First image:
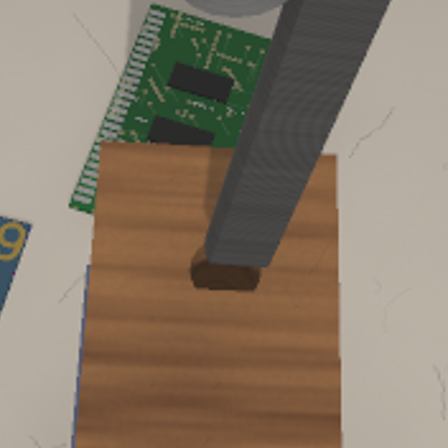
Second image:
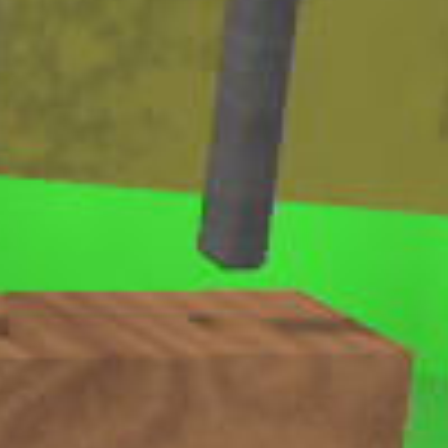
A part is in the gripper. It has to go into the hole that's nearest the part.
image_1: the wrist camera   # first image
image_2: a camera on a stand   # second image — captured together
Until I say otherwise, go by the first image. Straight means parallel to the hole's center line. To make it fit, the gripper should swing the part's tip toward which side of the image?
Right

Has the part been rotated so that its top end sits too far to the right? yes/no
yes
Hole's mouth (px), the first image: (225, 270)
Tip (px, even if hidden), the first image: (238, 248)
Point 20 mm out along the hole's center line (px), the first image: (240, 200)
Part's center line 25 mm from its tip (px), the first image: (276, 153)
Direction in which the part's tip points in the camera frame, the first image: [-0.19, 0.49, 0.85]
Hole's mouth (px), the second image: (218, 324)
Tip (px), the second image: (227, 261)
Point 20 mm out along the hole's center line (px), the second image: (237, 144)
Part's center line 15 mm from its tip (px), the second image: (244, 128)
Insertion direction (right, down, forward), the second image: [-0.05, 0.94, 0.34]
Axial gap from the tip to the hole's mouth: 7.2 mm
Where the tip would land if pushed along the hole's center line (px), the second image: (221, 326)
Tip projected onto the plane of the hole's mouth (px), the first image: (233, 271)

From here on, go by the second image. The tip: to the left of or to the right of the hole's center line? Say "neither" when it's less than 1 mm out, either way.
neither
